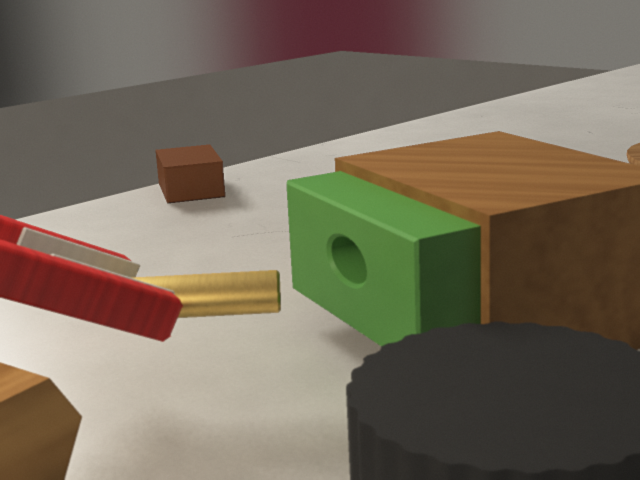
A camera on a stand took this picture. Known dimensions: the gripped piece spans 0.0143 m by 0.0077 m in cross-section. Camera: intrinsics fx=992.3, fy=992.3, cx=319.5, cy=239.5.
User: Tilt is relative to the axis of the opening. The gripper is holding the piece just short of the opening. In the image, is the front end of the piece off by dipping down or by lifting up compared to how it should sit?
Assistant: down
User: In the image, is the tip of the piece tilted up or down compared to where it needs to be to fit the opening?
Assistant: down
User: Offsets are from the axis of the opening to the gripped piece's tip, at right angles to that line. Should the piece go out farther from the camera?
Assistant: No
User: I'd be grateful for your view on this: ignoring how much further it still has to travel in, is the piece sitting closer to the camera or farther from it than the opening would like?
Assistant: farther
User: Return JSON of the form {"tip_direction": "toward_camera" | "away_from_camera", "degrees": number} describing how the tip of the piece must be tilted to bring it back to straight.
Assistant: {"tip_direction": "away_from_camera", "degrees": 23}
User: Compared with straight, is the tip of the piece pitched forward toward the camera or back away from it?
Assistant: The tip is pitched forward toward the camera.
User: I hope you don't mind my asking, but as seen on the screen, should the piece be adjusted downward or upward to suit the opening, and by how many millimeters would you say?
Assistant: Upward, 3.3 mm
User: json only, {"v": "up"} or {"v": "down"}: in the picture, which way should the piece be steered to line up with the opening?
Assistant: {"v": "up"}
